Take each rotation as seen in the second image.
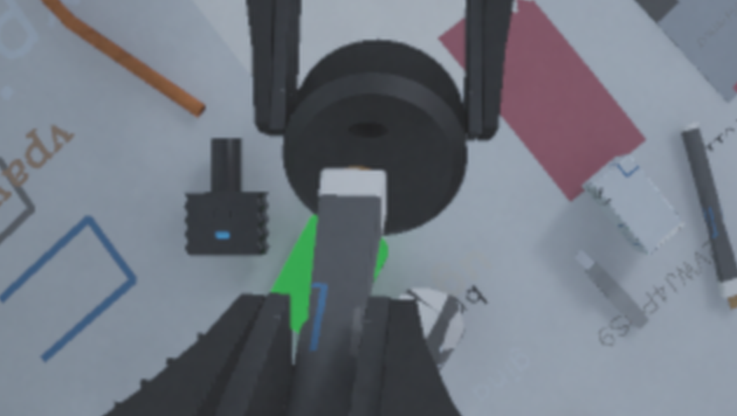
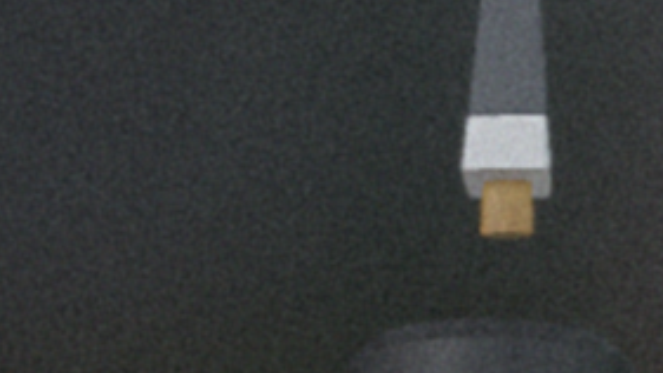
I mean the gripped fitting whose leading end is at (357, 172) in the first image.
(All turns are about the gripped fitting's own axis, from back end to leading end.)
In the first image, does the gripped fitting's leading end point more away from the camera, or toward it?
Away
